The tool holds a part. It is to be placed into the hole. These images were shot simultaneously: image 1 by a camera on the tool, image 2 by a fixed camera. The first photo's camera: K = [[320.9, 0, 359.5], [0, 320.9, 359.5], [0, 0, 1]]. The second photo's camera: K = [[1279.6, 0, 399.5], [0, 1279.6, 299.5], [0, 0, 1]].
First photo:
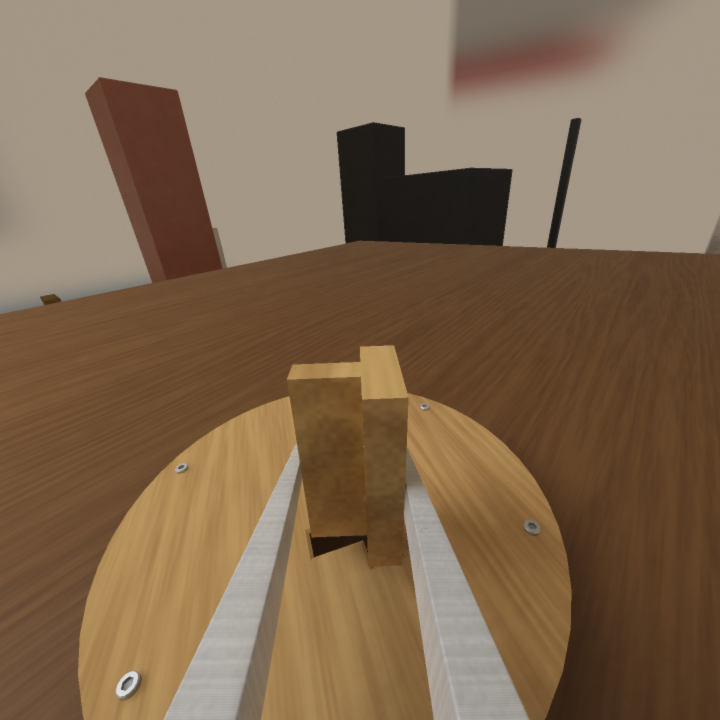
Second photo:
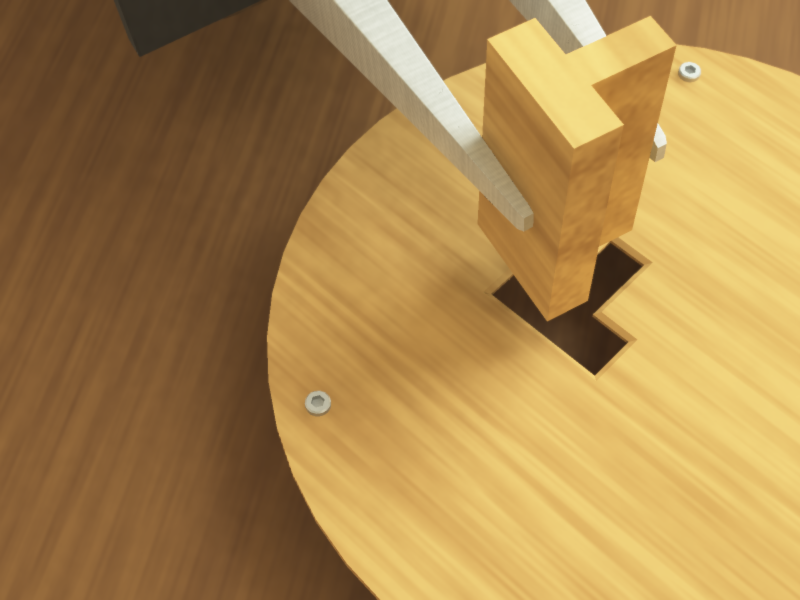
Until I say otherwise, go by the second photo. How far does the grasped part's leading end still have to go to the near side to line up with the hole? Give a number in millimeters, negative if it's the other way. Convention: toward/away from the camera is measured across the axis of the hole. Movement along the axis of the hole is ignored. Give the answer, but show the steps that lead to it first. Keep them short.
The second photo: tip at (567, 243), hole at (586, 290)
The first photo: tip at (354, 524), hole at (350, 530)
Let g be the gap along the axis, d the offset away from the second photo's camera, and s the offset to the right in the second photo
s ≈ -4.9 mm
In the second photo it looks 7.1 mm out along the axis: 0.55 g + 0.84 d + 0.02 s = 7.1
In the first photo it looks 1.1 mm out along the axis: 0.58 g - 0.52 d + 0.62 s = 1.1
Solving: g = 9.3 mm, d = 2.5 mm
So: 2.5
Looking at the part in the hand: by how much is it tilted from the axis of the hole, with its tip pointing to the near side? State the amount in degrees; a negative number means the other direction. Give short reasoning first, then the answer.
If it were straight, the part would be seen about 35° from end-on
It's seen about 34° from end-on
Its top leans 35 - 34 = 1° to the near side, so its tip points to the far side
So: -1
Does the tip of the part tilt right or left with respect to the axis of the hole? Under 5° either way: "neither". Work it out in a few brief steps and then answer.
Tip at (567, 243)
30 mm back along its center line: (584, 136)
If it were straight, that would be at (588, 133)
The difference has a component of 2.9 px left
At about 6.57 px/mm, that's 2.9 / 6.57 = 0.4 mm
Its top leans asin(0.4 / 30) = 1° that way, so its tip points right
So: neither
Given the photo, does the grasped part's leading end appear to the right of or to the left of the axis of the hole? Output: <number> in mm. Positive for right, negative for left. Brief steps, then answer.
Tip at (567, 243), hole at (586, 290)
Gap along the axis ≈ 9.4 mm
Pushed straight in, it lands at (561, 273)
Its miss has a component of 27.5 px left
Scale that way ≈ 5.64 px/mm
Offset = 27.5 / 5.64 = 4.9 mm
So: -4.9
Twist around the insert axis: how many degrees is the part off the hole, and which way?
17°, clockwise
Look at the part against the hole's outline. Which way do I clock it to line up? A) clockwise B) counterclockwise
B
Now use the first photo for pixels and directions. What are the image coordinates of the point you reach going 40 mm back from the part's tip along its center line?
(346, 400)
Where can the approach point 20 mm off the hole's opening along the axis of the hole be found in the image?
(345, 481)
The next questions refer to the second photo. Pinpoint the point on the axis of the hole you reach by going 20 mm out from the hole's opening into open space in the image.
(600, 225)
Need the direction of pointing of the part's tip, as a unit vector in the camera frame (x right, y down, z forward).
[0.02, 0.51, 0.86]
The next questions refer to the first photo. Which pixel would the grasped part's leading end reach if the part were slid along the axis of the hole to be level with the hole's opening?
(357, 546)
